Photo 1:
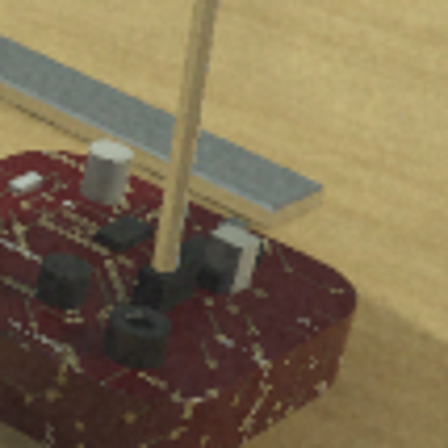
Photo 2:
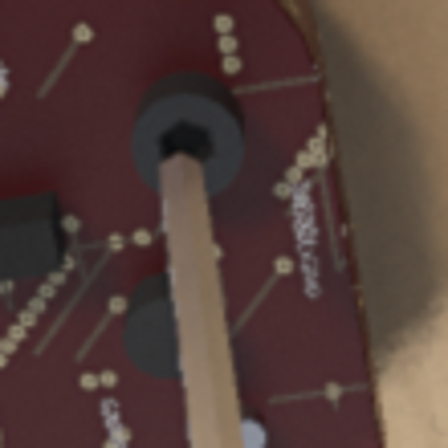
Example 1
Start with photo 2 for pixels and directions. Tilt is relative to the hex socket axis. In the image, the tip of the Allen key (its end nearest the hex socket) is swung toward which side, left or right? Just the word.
left
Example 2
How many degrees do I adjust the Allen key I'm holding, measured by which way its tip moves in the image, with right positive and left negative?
5°
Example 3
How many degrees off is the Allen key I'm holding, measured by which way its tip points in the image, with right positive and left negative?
-5°
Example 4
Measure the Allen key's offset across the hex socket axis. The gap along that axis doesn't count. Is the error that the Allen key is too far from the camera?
No
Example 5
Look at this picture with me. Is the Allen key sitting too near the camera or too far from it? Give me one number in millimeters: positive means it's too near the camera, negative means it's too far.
+2 mm
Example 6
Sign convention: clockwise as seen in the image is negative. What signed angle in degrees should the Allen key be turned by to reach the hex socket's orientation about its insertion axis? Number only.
9
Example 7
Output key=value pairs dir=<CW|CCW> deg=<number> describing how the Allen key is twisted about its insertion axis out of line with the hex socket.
dir=CW deg=9
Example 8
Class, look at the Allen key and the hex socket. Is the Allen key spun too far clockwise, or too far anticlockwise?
clockwise
